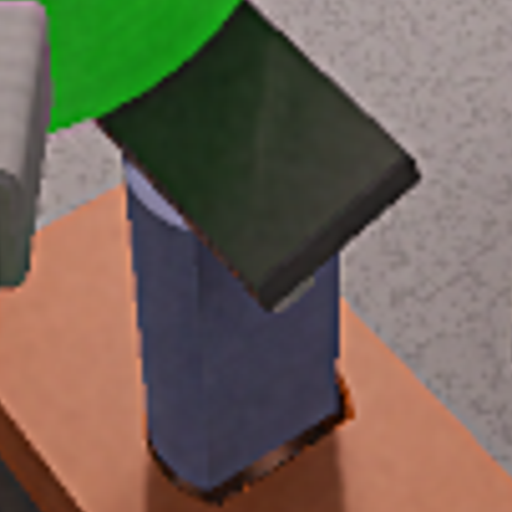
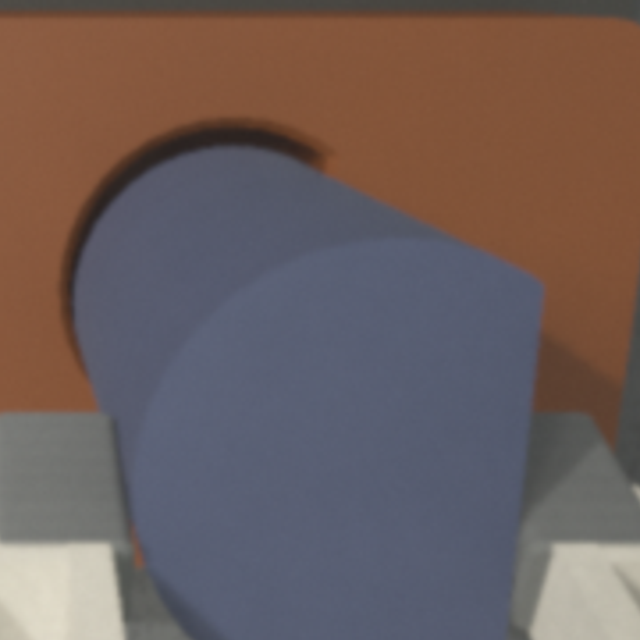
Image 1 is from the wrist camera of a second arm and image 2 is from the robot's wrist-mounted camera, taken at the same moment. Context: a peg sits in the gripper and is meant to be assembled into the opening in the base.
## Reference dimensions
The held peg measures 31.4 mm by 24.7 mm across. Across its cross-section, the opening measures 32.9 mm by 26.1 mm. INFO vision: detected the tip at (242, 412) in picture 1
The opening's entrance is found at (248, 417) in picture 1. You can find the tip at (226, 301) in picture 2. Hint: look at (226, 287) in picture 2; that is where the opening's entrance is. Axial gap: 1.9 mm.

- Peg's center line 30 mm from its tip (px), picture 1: (237, 296)
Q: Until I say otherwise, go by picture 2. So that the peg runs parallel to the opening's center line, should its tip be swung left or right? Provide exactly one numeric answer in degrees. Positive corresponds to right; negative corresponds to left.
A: 0
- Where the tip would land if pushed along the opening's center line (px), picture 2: (223, 297)
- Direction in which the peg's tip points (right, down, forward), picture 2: [0.01, -0.28, 0.96]
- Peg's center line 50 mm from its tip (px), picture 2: (335, 431)
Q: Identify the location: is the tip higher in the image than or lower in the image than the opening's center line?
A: Lower
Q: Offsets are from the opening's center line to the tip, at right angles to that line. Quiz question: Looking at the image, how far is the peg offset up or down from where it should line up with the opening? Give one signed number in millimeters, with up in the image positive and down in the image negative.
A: -1.1 mm
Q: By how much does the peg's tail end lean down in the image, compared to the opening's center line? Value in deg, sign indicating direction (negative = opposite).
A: -1
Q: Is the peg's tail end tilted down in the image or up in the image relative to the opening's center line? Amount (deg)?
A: Up, 1°
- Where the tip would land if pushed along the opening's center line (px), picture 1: (242, 419)
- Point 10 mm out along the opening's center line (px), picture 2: (243, 308)
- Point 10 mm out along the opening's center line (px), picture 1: (246, 381)
